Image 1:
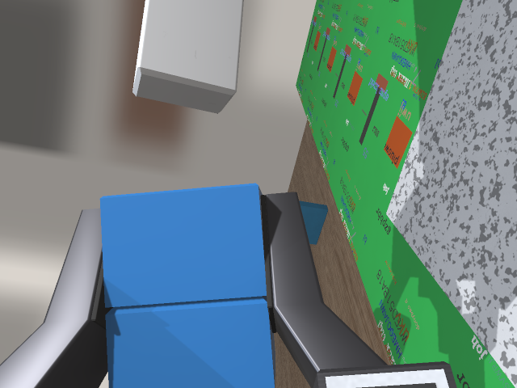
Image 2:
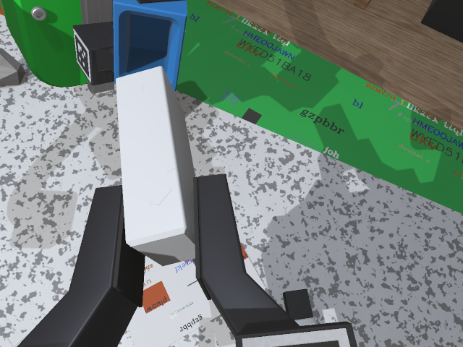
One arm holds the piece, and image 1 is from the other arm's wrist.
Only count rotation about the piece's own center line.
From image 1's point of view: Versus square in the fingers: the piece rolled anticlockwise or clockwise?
clockwise

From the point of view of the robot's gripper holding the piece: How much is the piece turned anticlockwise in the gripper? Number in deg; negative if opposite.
6
